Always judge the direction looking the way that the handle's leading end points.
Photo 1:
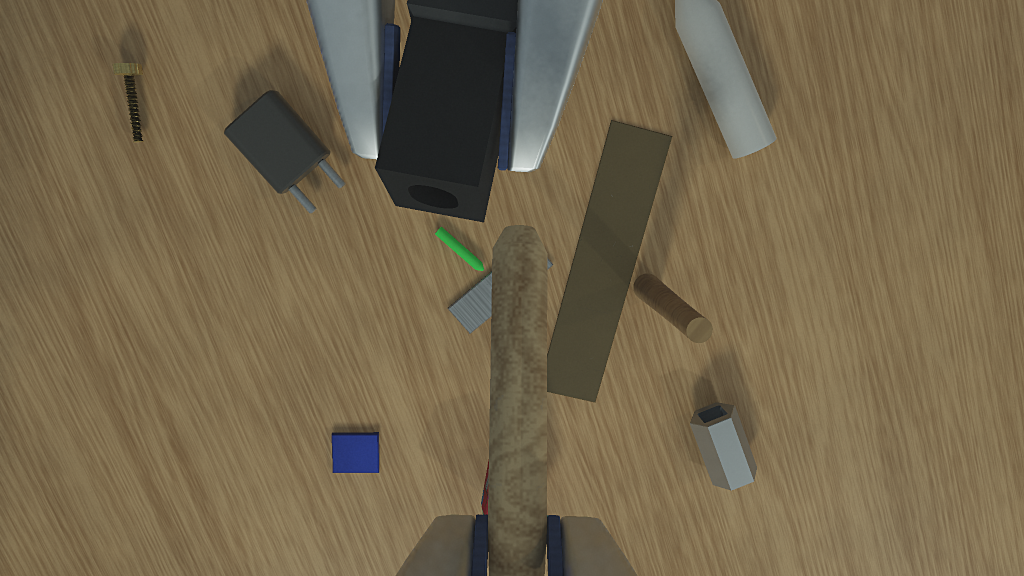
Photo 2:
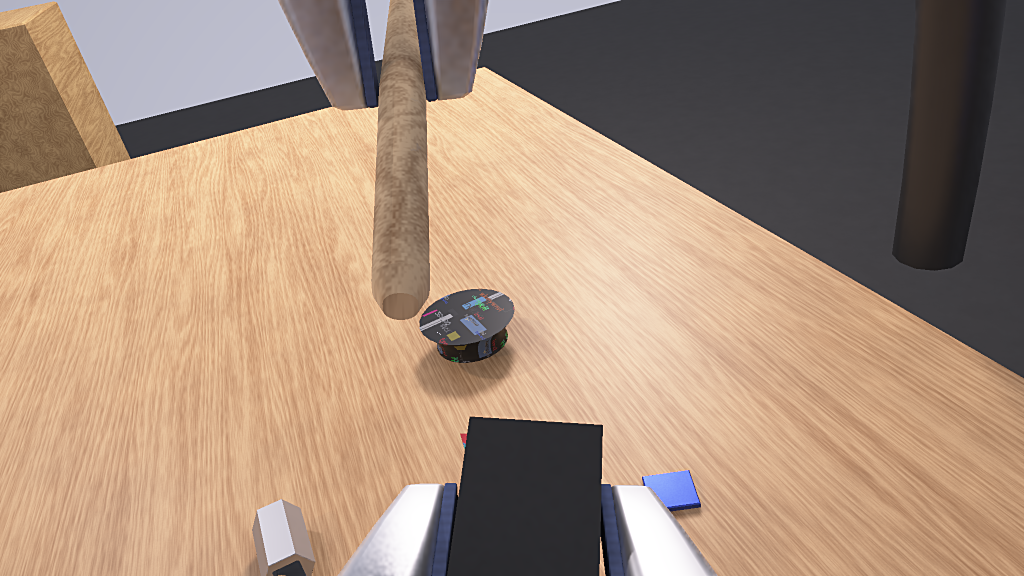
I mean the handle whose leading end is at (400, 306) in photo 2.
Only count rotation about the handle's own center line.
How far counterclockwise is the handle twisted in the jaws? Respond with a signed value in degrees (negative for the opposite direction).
10
